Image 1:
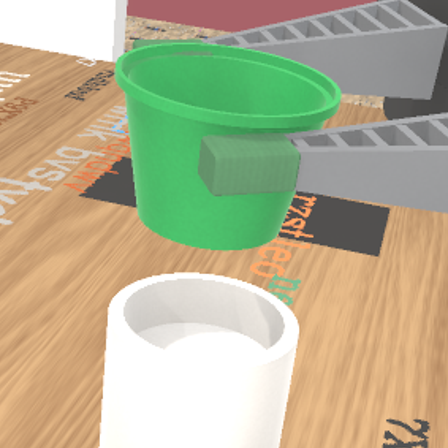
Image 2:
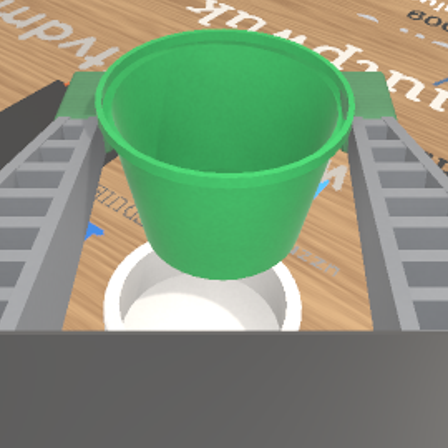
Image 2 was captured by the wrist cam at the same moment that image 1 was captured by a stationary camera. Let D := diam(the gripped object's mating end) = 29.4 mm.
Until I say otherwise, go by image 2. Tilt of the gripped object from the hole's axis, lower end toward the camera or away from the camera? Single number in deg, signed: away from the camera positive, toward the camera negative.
0.5
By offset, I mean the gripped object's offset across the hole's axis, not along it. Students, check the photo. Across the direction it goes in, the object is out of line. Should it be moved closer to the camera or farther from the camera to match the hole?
Closer
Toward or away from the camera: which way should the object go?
Toward the camera
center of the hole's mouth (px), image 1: [204, 315]
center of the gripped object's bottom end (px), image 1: [209, 216]
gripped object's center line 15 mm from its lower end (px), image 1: [218, 147]
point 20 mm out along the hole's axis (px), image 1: [214, 230]
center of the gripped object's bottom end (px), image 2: [222, 219]
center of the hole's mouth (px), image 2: [204, 298]
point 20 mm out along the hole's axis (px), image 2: [209, 228]
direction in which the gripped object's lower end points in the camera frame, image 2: [-0.05, 0.81, 0.58]
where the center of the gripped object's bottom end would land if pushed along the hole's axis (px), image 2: [215, 296]
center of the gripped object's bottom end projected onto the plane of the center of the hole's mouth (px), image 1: [198, 310]
